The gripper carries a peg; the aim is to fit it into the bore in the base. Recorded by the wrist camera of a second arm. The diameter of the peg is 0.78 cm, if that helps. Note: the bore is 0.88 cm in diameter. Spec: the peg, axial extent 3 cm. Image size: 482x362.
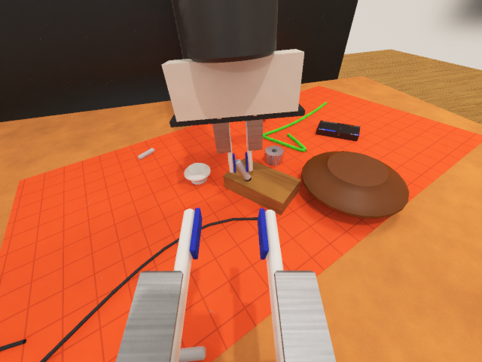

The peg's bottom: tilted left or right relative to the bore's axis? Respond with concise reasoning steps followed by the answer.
Bottom at [248, 178]
20 mm back along its center line: [241, 166]
If it were straight, that would be at [248, 165]
The difference has a component of 7.1 px left
At about 0.86 px/mm, that's 7.1 / 0.86 = 8.3 mm
Its top leans asin(8.3 / 20) = 25° that way, so its bottom points right
Answer: right

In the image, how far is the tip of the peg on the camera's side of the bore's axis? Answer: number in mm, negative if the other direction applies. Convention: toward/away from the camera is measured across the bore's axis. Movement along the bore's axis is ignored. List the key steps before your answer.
Bottom at [248, 178], bore at [248, 178]
Gap along the axis ≈ 3.9 mm
Pushed straight in, it lands at [248, 180]
Its miss has a component of 1.8 px toward the camera
Scale that way ≈ 0.53 px/mm
Offset = 1.8 / 0.53 = 3.4 mm
Answer: 3.4

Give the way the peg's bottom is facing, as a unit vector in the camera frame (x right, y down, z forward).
[0.46, 0.65, 0.61]

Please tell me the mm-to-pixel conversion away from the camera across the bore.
0.5

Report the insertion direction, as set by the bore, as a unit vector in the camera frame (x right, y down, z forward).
[0.05, 0.73, 0.68]
